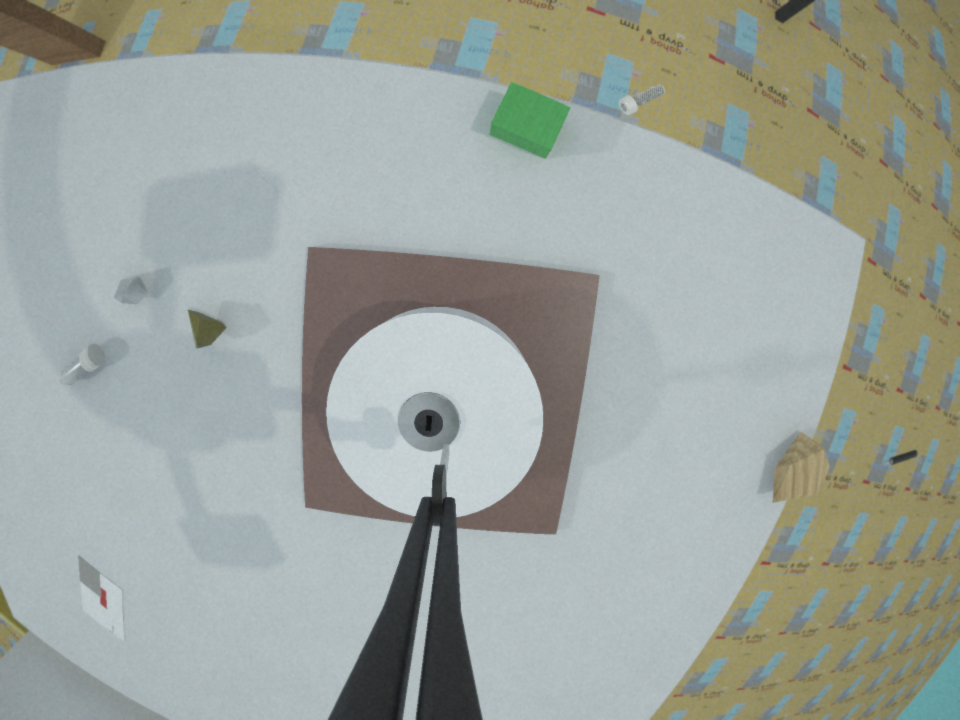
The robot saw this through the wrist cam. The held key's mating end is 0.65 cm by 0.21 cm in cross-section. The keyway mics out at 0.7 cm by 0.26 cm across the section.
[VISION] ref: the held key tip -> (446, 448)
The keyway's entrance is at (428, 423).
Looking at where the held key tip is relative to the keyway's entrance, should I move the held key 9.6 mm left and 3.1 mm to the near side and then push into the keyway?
No. Swing the held key's tail end 3° to the near side, pivoting on its leading end. Twist it 6° clockwise, as seen from its tail end. Then make that move, and guide it straight in.
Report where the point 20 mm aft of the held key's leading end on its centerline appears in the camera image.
(443, 473)
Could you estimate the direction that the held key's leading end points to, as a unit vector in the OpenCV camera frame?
[0.00, -0.25, 0.97]
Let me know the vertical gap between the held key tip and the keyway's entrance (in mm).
15.8 mm
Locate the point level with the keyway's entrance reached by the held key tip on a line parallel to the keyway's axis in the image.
(449, 434)
